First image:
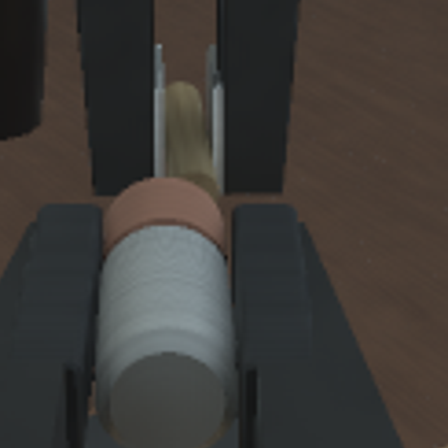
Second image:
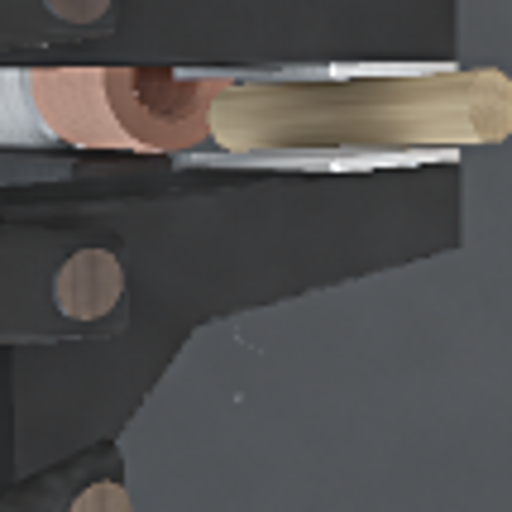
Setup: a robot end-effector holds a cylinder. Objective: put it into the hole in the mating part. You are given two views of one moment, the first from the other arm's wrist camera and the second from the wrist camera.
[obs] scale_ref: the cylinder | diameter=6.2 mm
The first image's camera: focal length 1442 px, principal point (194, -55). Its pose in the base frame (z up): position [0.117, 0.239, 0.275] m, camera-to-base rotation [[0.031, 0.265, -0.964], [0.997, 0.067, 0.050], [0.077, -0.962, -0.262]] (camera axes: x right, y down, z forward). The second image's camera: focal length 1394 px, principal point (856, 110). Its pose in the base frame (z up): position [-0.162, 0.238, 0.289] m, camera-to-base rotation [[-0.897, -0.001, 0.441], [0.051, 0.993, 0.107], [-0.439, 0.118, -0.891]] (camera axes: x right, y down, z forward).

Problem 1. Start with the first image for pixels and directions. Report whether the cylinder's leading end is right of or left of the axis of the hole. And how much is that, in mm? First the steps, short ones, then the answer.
Leading end at (194, 194), hole at (163, 232)
Gap along the axis ≈ 9.5 mm
Pushed straight in, it lands at (196, 229)
Its miss has a component of 33.2 px right
Scale that way ≈ 8.34 px/mm
Offset = 33.2 / 8.34 = 4.0 mm
Final answer: Right, 4.0 mm

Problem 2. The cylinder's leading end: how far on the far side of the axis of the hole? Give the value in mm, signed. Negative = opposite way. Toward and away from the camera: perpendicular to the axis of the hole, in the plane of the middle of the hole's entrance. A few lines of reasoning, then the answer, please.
The first image: leading end at (194, 194), hole at (163, 232)
The second image: leading end at (236, 118), hole at (171, 76)
Let g be the gap along the axis, d the offset away from the first image's camera, and s the offset to the right in the first image
s ≈ 4.0 mm
In the first image it looks 4.6 mm out along the axis: 0.45 g - 0.89 d + 0.02 s = 4.6
In the second image it looks 5.5 mm out along the axis: 0.61 g + 0.79 d - 0.02 s = 5.5
Solving: g = 9.5 mm, d = -0.3 mm
Final answer: -0.3

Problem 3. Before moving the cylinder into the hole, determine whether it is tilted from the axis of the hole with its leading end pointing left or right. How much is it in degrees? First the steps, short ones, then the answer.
Leading end at (194, 194)
30 mm back along its center line: (180, 105)
If it were straight, that would be at (188, 104)
The difference has a component of 7.9 px left
At about 6.84 px/mm, that's 7.9 / 6.84 = 1.2 mm
Its tail end leans asin(1.2 / 30) = 2° that way, so its leading end points right
Final answer: Right, 2°
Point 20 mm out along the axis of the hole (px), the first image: (162, 163)
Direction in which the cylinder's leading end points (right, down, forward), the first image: [0.07, 0.27, -0.96]
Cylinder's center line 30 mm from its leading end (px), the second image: (481, 106)
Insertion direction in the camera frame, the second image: [-0.90, 0.00, 0.45]
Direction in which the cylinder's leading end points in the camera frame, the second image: [-0.89, 0.04, 0.44]
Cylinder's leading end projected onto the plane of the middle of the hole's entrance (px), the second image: (169, 117)
